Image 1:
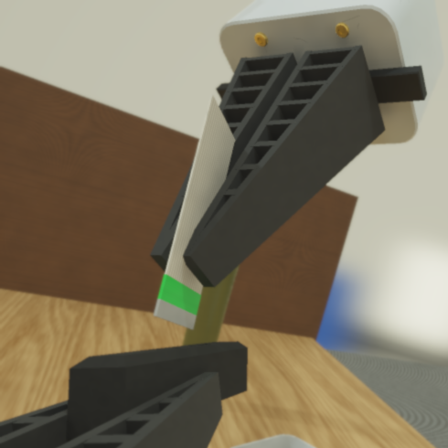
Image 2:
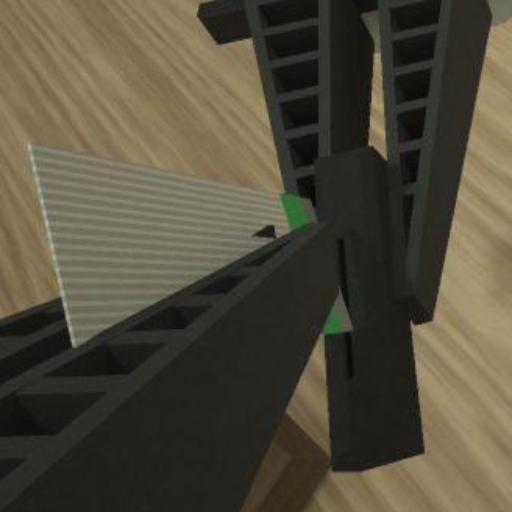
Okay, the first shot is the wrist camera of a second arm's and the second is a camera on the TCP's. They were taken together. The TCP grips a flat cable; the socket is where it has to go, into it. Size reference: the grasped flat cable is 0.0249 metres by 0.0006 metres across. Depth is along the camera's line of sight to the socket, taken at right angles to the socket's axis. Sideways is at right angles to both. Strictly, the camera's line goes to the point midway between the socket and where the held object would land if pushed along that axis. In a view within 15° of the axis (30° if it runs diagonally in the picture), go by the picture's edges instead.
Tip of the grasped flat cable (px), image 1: (175, 323)
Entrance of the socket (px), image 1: (188, 346)
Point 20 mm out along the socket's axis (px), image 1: (190, 272)
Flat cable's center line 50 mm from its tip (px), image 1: (218, 149)
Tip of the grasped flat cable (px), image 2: (329, 263)
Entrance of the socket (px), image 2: (345, 306)
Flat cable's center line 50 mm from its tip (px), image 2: (118, 250)
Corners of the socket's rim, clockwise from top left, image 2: (337, 240), (343, 238), (353, 377), (347, 379)
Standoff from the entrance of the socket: 6.3 mm
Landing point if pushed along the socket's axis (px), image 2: (343, 271)
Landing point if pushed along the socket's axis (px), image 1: (174, 348)
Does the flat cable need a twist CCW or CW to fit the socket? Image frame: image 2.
It needs a 10° twist CW.
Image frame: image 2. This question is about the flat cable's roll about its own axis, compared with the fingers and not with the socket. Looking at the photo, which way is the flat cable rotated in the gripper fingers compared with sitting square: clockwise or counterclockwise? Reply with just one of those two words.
counterclockwise
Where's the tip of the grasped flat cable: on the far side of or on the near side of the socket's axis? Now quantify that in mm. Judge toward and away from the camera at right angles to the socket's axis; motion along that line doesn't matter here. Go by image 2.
Far side, 4.1 mm
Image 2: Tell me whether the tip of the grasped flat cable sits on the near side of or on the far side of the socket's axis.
Far side
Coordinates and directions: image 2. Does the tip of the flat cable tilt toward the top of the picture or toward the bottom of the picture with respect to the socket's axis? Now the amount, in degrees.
Up, 12°
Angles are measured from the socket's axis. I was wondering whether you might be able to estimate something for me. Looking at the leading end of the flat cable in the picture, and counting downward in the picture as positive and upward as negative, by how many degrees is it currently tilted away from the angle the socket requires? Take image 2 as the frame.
-12°
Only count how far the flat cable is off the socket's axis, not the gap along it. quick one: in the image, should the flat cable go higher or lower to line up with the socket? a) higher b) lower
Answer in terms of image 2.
b
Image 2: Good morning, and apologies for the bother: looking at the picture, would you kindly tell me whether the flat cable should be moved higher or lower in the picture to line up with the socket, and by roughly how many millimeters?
Lower, by 4.8 mm
